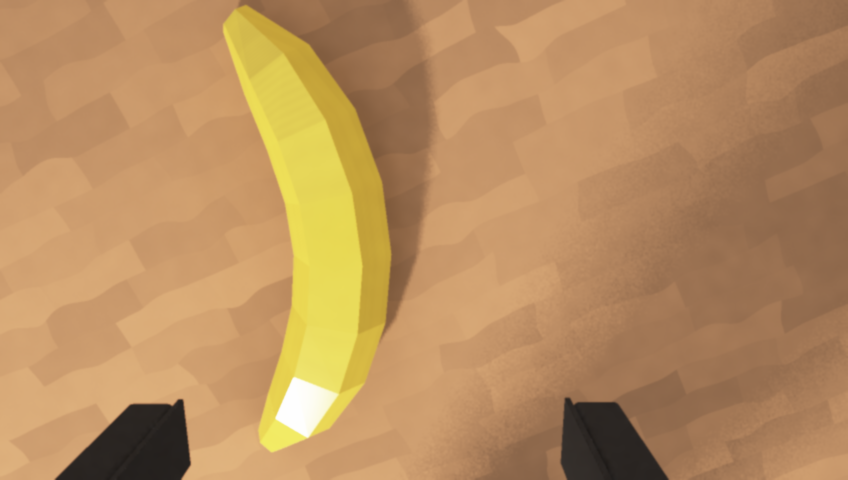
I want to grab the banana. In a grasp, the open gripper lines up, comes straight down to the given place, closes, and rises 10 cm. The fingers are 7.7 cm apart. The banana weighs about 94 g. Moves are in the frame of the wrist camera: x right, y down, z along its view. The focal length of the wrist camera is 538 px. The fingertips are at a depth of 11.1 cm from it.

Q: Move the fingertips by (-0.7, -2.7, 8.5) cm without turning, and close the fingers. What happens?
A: It's held firmly, and lifts cleanly.

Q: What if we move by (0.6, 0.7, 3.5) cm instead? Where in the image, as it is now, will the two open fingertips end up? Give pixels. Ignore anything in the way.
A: (267, 410) and (552, 409)
